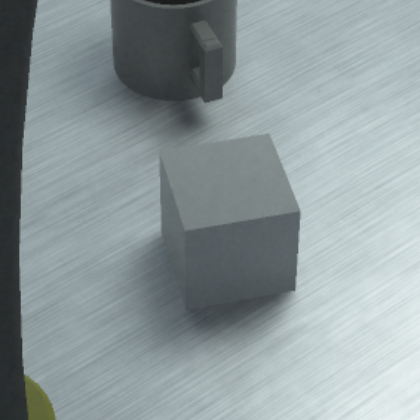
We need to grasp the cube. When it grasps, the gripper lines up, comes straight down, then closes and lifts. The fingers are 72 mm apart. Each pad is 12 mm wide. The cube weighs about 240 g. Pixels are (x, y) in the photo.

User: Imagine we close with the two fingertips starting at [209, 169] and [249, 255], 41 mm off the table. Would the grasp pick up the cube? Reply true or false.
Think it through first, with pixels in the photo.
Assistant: Way in: clear.
The fingers overlap it by 24 mm from their tips.
Width at the pads: 64 mm
Once gripped, the pads press on it head-on.
Weight: about 240 g
Center of mass: [227, 221], 1 mm horizontally from the middle of where it's gripped
The pads can hold that.
Answer: true
